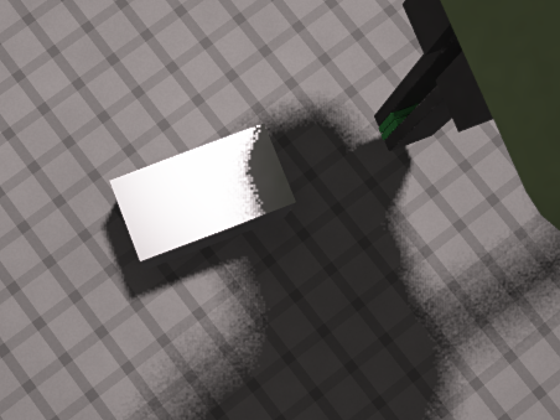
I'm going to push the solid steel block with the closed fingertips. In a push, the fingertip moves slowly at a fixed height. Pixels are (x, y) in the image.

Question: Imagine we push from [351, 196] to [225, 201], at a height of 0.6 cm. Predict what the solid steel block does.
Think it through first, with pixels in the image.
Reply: In the image, it goes mostly left.
The center of mass is at [202, 199]. Projected to the push's height, it's at [201, 203].
The push's line passes through the center of mass.
Pushing left, through the center of mass, slides it with almost no turn.
Answer: It slides along with almost no turn.
